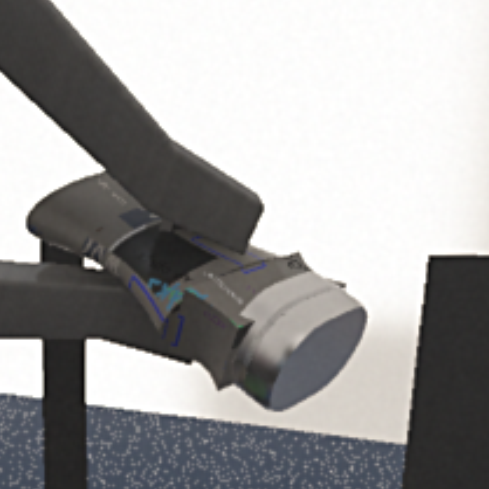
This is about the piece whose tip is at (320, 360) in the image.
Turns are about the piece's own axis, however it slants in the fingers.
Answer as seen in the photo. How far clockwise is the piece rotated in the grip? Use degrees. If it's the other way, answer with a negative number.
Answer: -16
